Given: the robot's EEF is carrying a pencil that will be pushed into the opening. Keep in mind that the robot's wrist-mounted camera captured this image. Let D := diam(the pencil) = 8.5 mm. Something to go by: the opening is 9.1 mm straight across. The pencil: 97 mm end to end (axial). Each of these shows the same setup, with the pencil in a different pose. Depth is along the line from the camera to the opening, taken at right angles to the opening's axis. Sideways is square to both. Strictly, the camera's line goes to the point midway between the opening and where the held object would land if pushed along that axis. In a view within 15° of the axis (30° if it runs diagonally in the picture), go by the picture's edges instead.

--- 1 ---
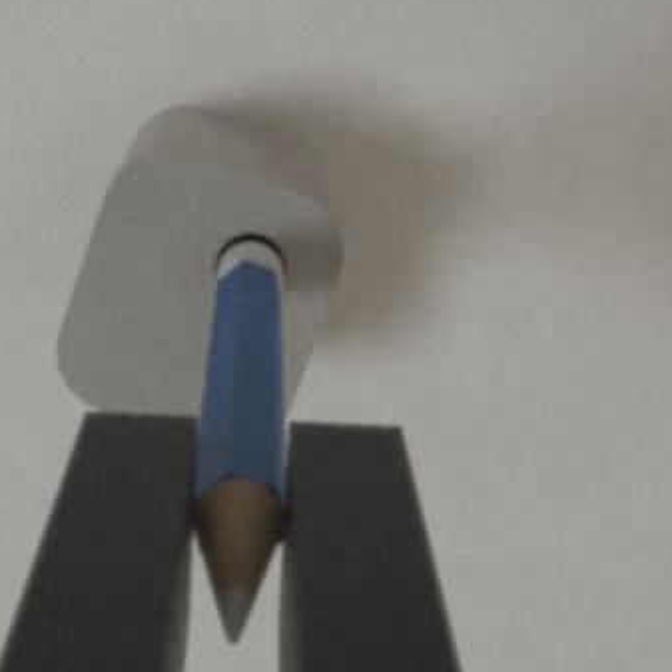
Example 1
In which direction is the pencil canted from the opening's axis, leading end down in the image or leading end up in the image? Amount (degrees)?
0°

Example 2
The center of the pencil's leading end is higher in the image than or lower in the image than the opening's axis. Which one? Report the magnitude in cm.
0.00 cm
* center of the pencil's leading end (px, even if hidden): [250, 271]
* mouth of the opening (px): [250, 267]
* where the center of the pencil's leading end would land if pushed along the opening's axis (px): [250, 267]

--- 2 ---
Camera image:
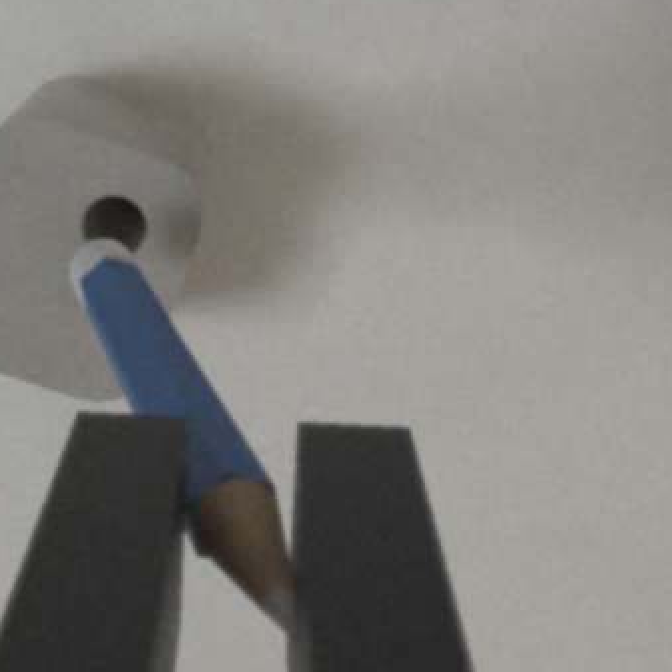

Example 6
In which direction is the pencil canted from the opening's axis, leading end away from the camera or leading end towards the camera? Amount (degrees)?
6° away

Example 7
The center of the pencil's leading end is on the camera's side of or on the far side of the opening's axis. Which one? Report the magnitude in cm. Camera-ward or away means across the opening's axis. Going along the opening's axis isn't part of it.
0.15 cm to the far side
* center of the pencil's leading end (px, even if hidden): [100, 268]
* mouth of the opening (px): [114, 228]
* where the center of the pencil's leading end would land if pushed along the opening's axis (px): [113, 238]

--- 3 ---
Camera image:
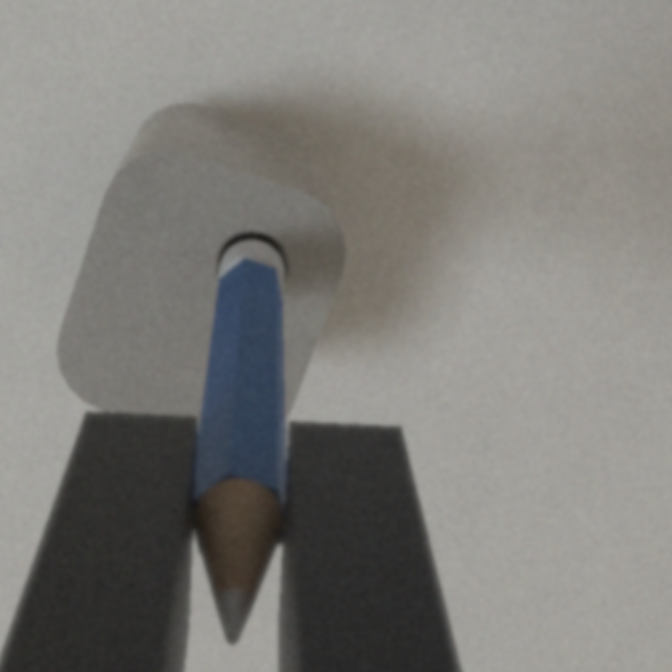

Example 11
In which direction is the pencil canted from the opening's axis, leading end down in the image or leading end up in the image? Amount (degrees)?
0°

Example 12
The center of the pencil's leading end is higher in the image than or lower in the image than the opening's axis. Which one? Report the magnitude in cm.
0.02 cm lower
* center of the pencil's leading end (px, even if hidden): [251, 269]
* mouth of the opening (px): [252, 265]
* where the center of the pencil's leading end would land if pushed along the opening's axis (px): [251, 267]

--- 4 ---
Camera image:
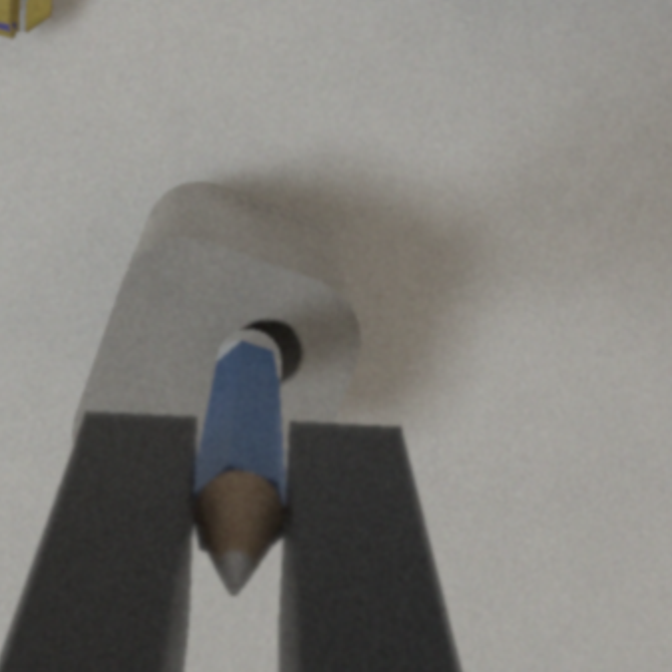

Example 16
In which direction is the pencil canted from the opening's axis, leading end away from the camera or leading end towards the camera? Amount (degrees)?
8° away

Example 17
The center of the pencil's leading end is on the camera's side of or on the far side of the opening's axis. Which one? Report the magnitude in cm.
0.08 cm to the far side
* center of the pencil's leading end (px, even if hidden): [248, 360]
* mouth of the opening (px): [267, 353]
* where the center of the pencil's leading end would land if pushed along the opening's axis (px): [248, 358]

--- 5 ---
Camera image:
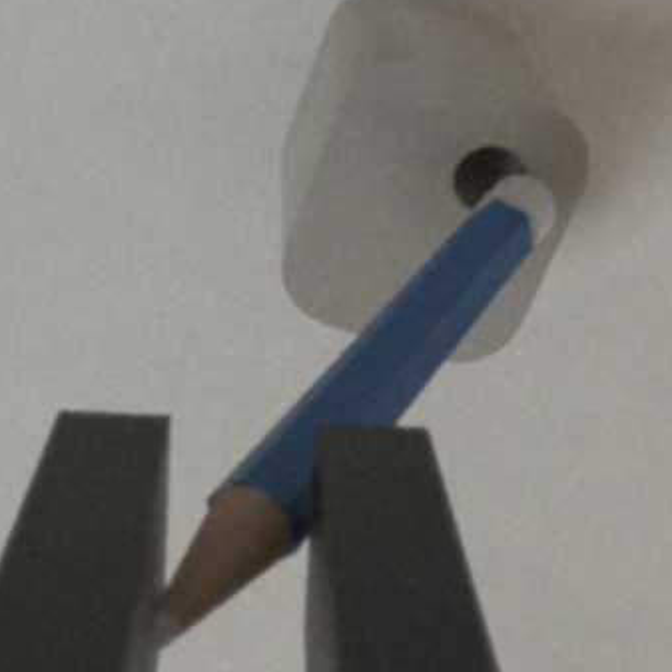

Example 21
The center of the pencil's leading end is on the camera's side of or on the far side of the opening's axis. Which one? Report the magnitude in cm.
0.30 cm to the far side
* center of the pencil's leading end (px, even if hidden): [524, 204]
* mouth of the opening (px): [489, 180]
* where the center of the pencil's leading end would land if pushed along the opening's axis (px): [519, 192]

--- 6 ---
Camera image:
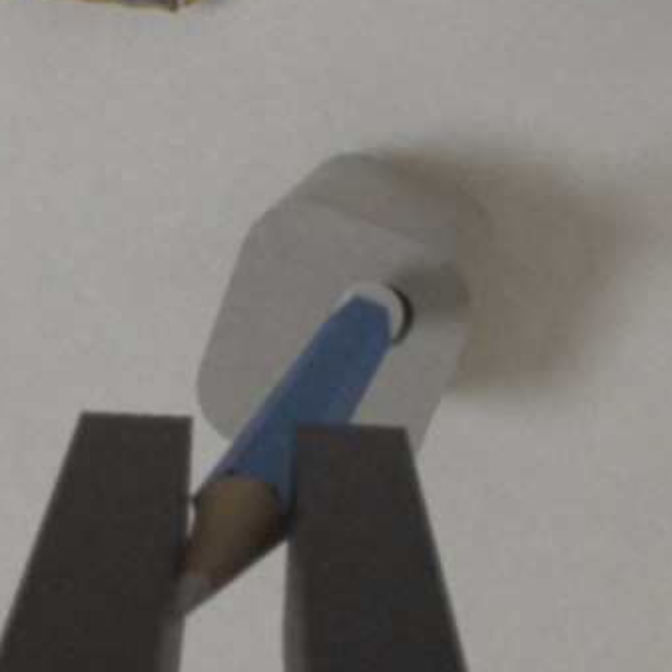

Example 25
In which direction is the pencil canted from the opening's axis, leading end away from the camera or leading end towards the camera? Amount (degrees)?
3° away

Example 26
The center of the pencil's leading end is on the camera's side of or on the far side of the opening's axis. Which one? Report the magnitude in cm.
0.27 cm to the camera's side
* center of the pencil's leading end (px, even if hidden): [371, 311]
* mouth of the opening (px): [380, 316]
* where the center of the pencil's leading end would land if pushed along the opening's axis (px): [380, 295]

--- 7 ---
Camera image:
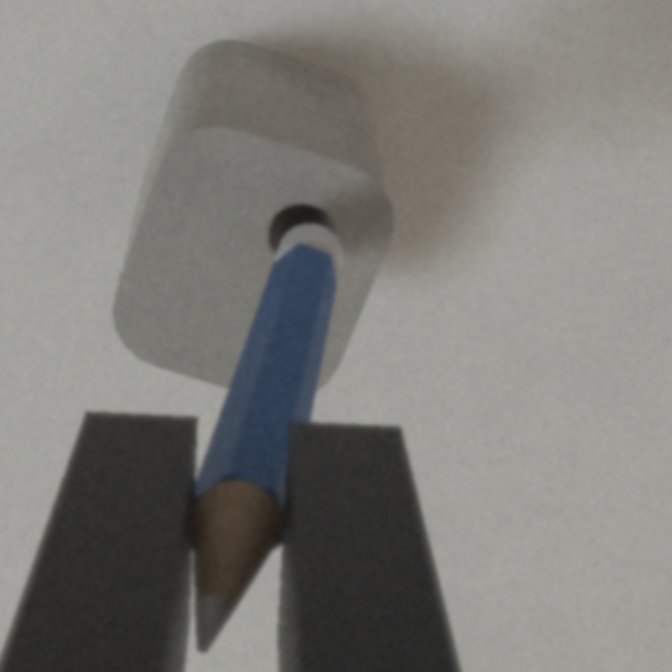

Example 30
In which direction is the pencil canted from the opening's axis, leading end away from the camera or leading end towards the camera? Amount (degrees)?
8° away

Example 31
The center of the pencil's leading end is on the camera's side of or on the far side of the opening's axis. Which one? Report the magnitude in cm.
0.08 cm to the camera's side
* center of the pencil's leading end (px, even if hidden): [311, 253]
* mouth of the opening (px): [301, 235]
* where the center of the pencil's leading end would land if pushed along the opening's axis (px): [310, 230]

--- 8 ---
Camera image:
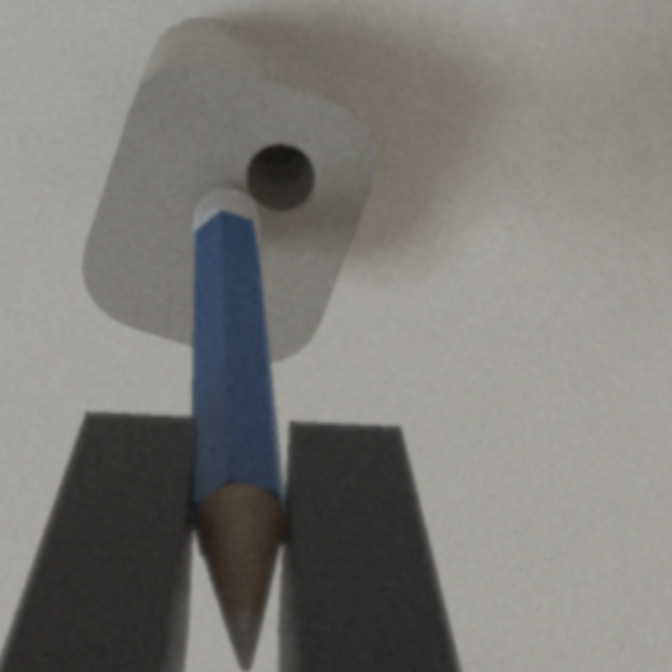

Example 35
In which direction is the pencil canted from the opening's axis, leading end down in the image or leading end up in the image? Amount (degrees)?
3° up

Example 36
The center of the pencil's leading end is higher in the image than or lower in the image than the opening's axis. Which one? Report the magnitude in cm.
0.48 cm lower
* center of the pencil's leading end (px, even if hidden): [226, 216]
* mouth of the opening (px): [280, 178]
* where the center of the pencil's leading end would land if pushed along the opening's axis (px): [226, 213]
